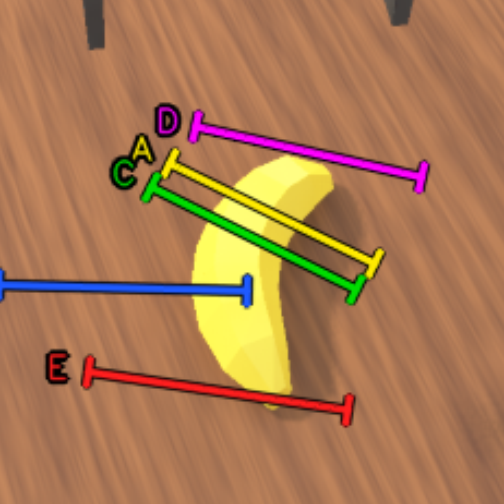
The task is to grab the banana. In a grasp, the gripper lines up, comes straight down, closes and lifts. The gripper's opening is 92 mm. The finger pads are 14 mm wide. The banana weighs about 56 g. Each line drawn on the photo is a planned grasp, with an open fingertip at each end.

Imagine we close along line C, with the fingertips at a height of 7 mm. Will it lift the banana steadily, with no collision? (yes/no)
yes
